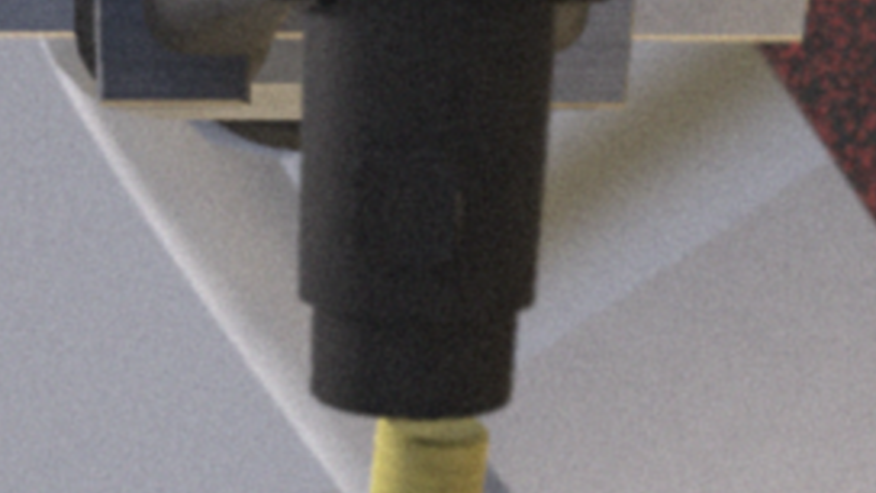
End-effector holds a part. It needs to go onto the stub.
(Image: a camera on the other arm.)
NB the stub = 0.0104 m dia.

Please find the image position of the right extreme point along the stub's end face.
(484, 427)

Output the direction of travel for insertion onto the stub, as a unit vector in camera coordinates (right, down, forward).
[-0.05, 0.92, 0.39]

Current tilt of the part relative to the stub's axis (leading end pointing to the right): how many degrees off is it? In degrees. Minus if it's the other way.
3

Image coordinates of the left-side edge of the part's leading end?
(310, 391)

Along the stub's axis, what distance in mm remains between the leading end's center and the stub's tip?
3.0 mm

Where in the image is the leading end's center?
(409, 396)

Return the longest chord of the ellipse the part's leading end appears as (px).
202

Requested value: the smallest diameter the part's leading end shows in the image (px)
49

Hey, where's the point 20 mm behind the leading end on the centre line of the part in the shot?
(421, 166)

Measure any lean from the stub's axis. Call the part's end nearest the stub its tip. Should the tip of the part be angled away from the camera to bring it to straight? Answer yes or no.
yes

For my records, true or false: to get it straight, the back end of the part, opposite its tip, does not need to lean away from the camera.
True

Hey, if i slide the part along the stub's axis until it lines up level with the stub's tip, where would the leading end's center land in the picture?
(406, 427)

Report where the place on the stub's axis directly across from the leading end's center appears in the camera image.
(437, 391)

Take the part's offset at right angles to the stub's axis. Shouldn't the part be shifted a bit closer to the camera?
No

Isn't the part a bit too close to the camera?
Yes

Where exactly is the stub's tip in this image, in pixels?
(434, 422)
